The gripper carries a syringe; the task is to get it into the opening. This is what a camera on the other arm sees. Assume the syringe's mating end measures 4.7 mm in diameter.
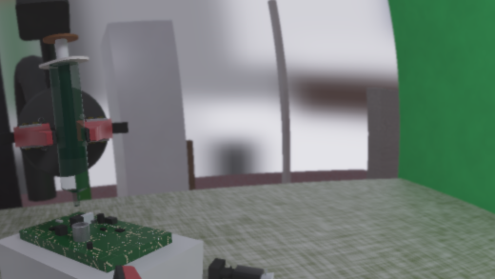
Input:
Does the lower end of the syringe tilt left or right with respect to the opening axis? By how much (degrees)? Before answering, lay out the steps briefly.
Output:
Lower end at (76, 205)
50 mm back along its center line: (69, 124)
If it were straight, that would be at (66, 124)
The difference has a component of 2.9 px right
At about 1.69 px/mm, that's 2.9 / 1.69 = 1.7 mm
Its top leans asin(1.7 / 50) = 2° that way, so its lower end points left
=> 2° left
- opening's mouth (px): (80, 224)
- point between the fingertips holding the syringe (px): (71, 136)
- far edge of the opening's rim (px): (80, 223)
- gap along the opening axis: 12.0 mm
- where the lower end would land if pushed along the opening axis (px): (79, 224)
